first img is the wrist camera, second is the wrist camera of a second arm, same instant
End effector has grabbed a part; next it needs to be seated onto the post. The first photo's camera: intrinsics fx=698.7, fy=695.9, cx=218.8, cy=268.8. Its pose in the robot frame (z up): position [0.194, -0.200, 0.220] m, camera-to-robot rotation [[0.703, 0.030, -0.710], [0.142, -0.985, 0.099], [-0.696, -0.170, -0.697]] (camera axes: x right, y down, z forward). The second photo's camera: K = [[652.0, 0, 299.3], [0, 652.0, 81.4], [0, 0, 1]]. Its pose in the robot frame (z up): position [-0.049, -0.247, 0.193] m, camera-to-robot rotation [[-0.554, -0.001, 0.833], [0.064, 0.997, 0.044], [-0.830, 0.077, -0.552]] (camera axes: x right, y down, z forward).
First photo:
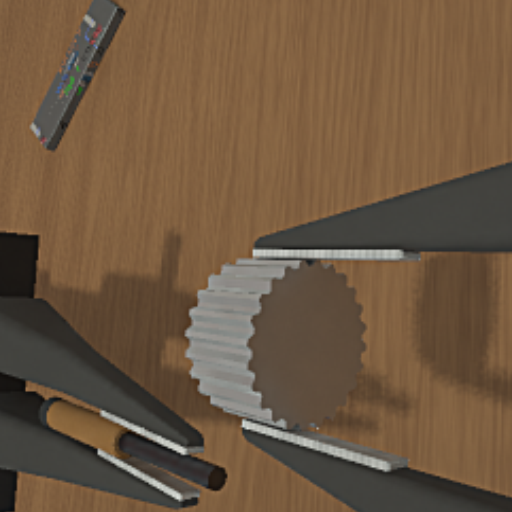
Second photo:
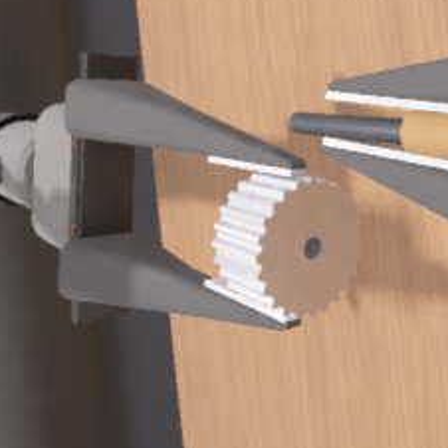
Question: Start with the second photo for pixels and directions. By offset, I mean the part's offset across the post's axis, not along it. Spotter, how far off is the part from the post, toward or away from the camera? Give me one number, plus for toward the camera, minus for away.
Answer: -12.9 mm
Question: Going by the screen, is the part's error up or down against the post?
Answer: The error is down on the screen.
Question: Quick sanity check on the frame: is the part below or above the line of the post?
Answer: Below
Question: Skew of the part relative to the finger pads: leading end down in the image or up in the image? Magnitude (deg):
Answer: 0 degrees
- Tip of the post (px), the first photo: [217, 478]
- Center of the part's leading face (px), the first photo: [247, 335]
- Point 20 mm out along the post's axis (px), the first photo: [281, 504]
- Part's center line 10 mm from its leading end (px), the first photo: [278, 340]
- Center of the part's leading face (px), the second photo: [312, 247]
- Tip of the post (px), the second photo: [298, 122]
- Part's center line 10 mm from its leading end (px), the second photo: [288, 240]
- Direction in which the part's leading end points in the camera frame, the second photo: [0.63, 0.00, -0.78]
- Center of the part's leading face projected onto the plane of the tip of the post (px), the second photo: [313, 248]
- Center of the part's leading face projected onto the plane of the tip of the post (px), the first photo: [247, 335]
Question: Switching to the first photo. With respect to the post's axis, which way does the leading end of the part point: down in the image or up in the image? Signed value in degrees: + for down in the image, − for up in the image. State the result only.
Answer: 0
